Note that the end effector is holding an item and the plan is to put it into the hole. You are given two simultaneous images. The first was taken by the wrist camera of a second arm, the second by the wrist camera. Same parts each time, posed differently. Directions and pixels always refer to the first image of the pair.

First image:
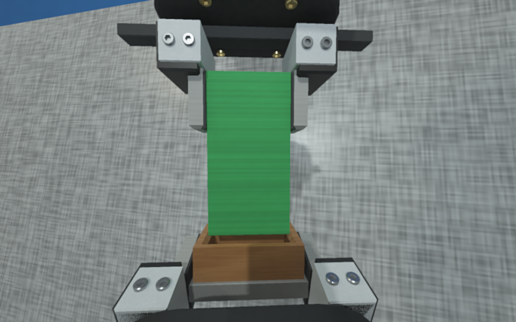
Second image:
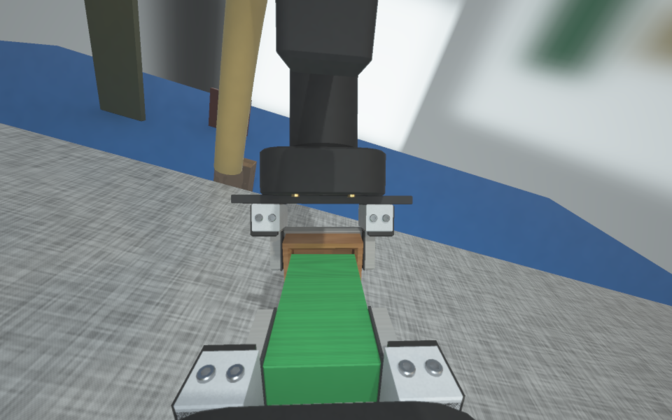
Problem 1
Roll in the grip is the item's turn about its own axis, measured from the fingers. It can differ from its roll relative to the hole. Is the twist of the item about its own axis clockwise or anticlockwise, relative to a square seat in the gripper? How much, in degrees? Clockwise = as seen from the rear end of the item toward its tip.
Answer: 0°
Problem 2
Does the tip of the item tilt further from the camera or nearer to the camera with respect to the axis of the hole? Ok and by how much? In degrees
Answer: 0°
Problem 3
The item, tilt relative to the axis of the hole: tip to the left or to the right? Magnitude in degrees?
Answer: 0°
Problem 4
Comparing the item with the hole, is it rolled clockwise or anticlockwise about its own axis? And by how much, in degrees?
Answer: 0°
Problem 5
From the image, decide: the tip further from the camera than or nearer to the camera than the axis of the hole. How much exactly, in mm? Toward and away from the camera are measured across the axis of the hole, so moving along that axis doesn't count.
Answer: 0 mm
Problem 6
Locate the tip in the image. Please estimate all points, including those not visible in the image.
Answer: (249, 228)
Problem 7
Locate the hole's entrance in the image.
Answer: (249, 233)

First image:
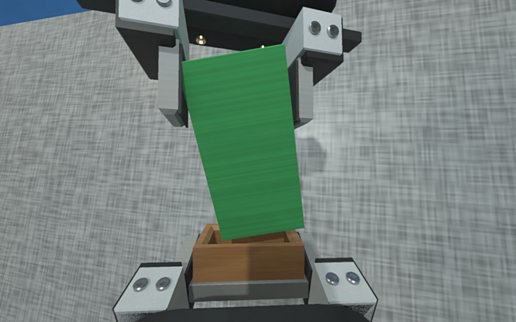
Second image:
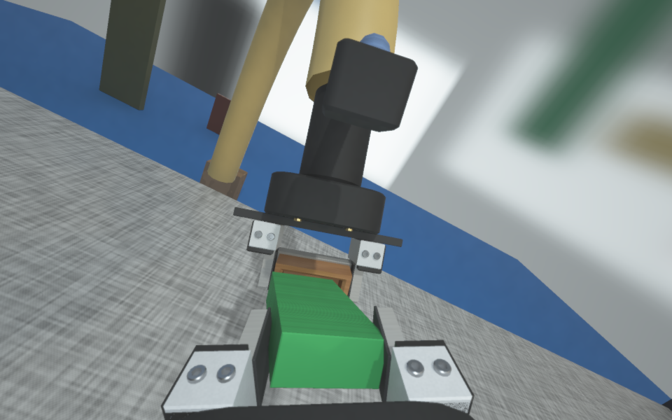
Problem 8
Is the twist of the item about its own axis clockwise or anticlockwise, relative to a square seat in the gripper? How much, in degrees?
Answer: 12° clockwise
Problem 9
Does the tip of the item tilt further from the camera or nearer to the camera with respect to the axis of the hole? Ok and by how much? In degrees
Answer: 14° further
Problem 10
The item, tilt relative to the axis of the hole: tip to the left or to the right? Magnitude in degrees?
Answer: 9° right
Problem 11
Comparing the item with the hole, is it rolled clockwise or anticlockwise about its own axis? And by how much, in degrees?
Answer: 2° clockwise
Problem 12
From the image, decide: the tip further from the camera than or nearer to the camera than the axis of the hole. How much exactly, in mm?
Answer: 2 mm nearer
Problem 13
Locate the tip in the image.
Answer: (262, 223)
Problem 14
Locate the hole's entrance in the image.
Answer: (249, 233)

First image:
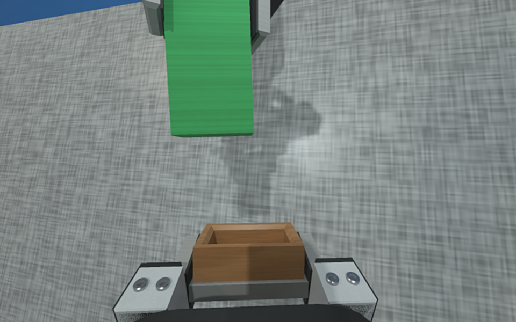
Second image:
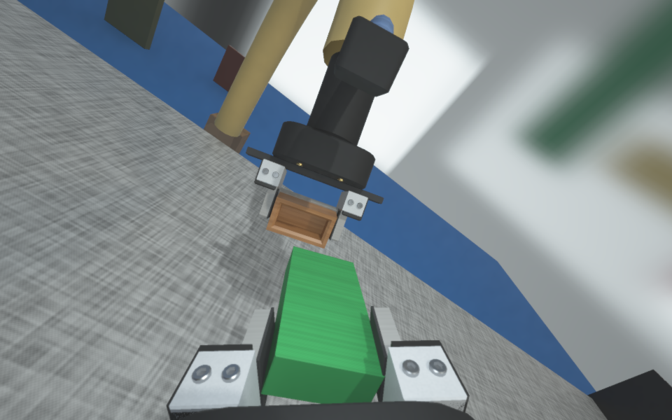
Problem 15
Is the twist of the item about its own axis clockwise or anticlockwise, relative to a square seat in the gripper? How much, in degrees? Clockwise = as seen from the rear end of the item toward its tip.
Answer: 18° clockwise
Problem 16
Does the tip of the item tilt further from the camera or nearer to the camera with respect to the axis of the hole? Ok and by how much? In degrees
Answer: 1° further
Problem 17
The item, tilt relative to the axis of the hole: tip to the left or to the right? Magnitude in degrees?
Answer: 2° right
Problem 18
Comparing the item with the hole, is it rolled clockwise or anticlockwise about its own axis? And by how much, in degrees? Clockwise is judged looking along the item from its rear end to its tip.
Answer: 2° anticlockwise
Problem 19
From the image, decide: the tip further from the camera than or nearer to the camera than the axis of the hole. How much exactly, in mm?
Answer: 4 mm further
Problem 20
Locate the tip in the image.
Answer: (215, 135)
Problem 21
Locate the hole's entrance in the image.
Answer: (249, 233)
